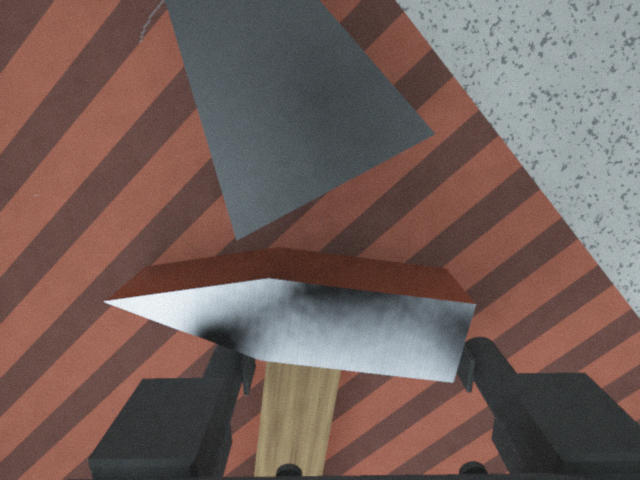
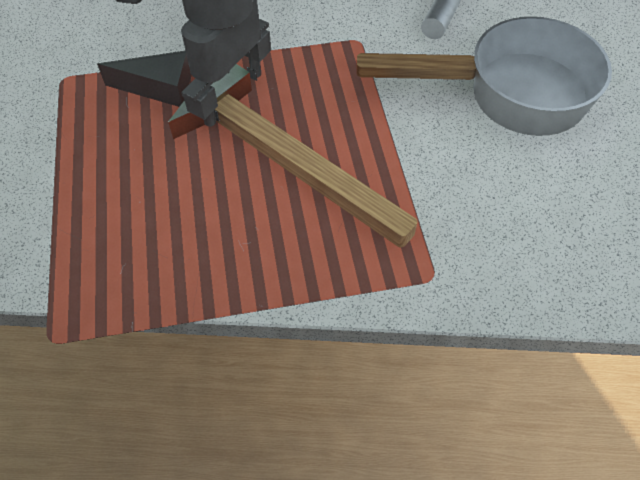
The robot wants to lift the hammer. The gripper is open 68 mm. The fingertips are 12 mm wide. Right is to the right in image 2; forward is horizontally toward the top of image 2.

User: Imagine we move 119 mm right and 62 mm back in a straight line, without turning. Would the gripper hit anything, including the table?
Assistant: Yes
